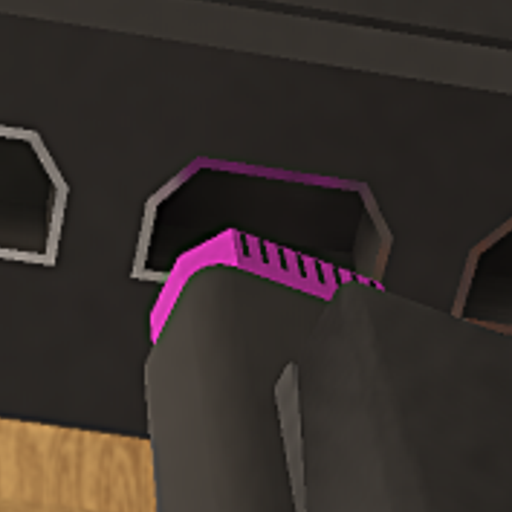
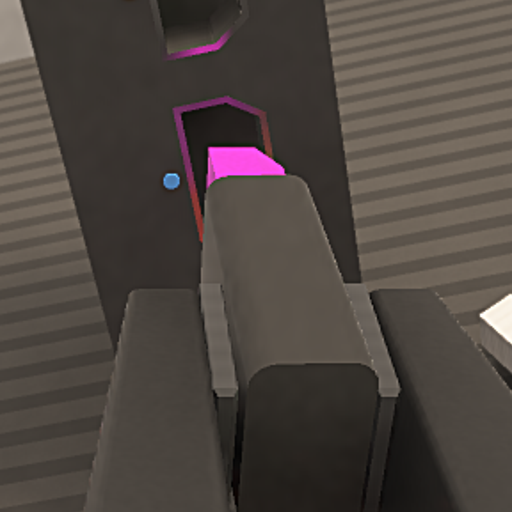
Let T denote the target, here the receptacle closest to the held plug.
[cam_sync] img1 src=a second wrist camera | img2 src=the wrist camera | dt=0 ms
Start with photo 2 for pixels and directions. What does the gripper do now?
Roll the held plug 13° counterclockwise, as seen from its tail end. Then guide it straight in.
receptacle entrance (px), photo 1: (267, 233)
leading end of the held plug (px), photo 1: (280, 303)
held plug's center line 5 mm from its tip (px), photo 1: (288, 337)
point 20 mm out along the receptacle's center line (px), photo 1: (290, 362)
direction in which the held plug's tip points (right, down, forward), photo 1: [-0.01, -0.51, 0.86]
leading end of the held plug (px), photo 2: (241, 211)
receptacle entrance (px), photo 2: (230, 167)
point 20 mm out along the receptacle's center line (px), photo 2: (251, 247)
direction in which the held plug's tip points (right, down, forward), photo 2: [-0.03, -0.53, 0.85]
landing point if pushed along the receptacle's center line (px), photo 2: (230, 168)
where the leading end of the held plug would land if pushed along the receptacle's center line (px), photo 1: (268, 233)
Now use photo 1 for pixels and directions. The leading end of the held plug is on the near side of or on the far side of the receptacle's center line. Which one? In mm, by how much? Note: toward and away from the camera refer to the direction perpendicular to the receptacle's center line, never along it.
0.0 mm
